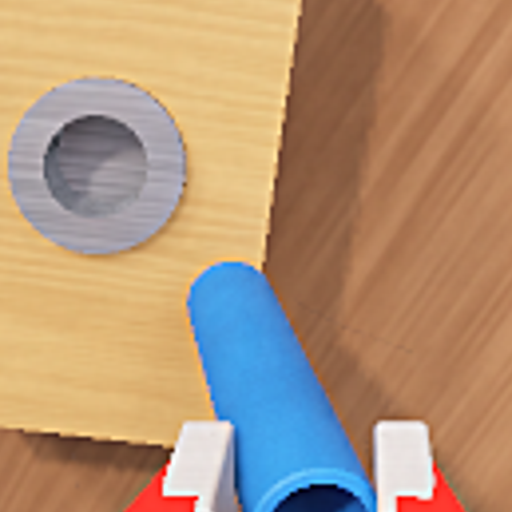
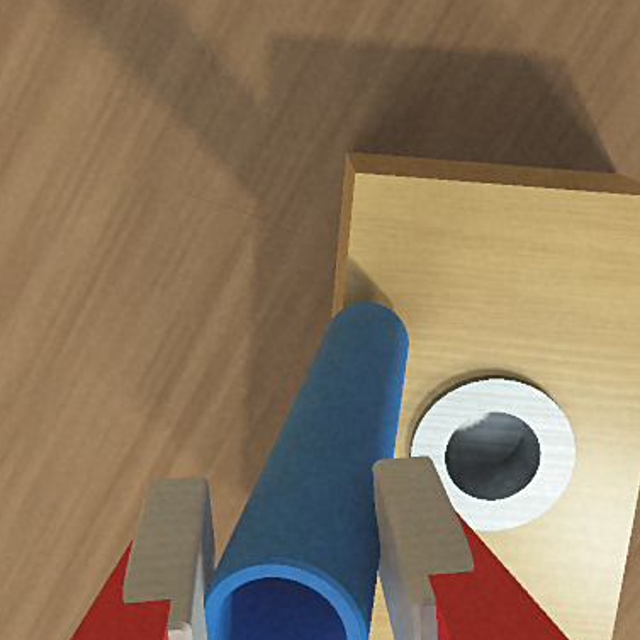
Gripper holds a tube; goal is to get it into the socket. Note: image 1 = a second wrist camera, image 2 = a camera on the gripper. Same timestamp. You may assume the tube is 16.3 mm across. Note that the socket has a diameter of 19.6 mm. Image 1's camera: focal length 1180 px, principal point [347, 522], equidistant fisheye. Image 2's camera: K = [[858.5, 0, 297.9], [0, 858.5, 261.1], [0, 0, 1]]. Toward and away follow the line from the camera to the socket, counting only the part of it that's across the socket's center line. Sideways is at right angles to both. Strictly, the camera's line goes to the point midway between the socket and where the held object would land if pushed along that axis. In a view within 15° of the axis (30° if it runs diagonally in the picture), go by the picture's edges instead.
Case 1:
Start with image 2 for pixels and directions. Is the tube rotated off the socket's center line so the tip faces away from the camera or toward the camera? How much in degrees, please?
4° away
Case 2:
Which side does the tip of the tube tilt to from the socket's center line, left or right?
Right
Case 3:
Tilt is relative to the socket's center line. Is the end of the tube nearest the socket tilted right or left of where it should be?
right
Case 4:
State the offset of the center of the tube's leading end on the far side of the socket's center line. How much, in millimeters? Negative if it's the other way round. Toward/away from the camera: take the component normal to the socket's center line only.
-32.4
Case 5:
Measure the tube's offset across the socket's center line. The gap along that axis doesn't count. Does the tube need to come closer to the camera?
No.
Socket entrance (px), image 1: [95, 167]
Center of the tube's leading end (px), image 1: [230, 302]
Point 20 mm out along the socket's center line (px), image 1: [77, 187]
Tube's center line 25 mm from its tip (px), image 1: [247, 346]
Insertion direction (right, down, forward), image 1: [-0.05, -0.46, 0.89]
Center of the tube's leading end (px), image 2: [366, 342]
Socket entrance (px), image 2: [492, 456]
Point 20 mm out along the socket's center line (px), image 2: [515, 505]
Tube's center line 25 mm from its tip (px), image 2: [353, 387]
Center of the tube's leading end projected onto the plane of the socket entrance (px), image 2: [366, 339]
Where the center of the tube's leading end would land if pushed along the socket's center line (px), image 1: [230, 300]
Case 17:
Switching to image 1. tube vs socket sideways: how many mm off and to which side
24.2 mm, right
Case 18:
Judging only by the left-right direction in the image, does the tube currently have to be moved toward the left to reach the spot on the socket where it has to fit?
Yes
